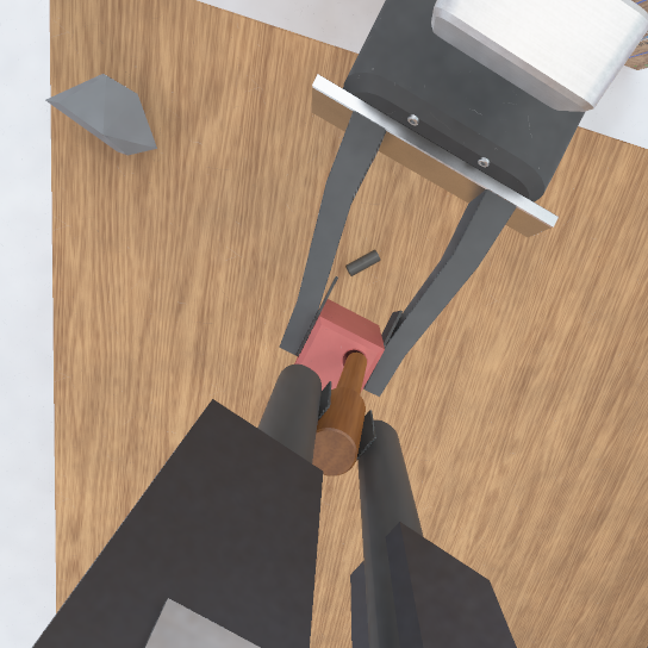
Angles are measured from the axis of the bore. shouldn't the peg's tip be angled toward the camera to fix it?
no
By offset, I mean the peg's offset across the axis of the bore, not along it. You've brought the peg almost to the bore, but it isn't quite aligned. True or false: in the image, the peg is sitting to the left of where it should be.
False
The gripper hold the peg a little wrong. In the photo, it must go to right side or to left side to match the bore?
Left side
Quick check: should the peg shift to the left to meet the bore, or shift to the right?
It should shift to the left.
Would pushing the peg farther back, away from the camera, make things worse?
No
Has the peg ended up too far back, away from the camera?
No
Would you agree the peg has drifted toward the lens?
Yes
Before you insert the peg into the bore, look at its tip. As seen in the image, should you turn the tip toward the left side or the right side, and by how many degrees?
The left side, 6 degrees
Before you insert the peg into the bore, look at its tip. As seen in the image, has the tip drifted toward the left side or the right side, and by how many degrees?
The right side, 6 degrees
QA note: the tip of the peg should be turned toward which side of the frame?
Left
